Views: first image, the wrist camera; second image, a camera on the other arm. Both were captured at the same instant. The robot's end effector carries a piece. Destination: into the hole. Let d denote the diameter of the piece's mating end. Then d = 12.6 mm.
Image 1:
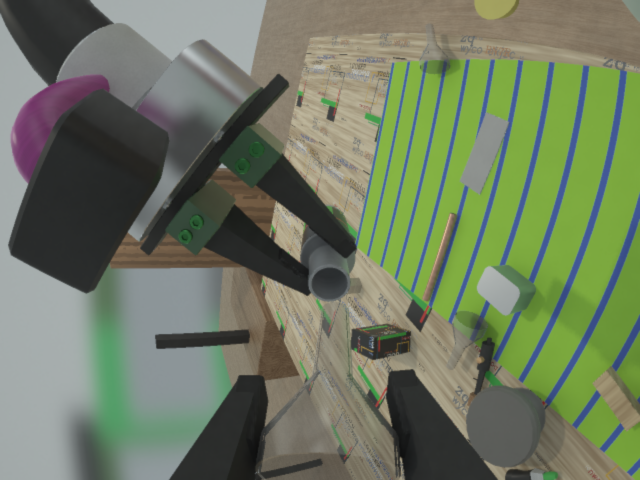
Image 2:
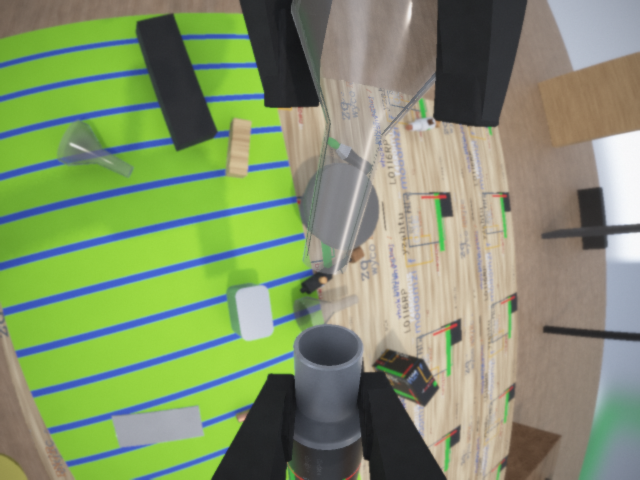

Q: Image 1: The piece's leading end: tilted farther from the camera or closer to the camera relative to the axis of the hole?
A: closer

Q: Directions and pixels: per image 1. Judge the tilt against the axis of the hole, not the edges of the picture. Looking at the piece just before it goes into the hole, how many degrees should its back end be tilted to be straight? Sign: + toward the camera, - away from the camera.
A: +12°

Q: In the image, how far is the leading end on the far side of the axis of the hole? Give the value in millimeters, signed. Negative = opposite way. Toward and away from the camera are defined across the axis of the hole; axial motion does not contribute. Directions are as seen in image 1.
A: -0.7

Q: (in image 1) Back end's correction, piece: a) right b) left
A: a

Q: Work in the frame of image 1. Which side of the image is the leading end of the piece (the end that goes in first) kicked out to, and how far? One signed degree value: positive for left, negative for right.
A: -5°
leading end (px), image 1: [335, 311]
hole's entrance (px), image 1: [329, 283]
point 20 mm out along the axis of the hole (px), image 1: [331, 308]
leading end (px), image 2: [324, 264]
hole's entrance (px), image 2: [328, 344]
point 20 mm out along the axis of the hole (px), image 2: [330, 279]
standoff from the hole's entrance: 23.7 mm
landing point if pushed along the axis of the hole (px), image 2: [322, 343]
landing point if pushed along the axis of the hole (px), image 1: [332, 282]

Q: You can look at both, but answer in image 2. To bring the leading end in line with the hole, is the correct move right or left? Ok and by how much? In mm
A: right, 1.5 mm

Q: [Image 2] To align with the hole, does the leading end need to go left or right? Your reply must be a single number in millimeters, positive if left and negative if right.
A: -1.5
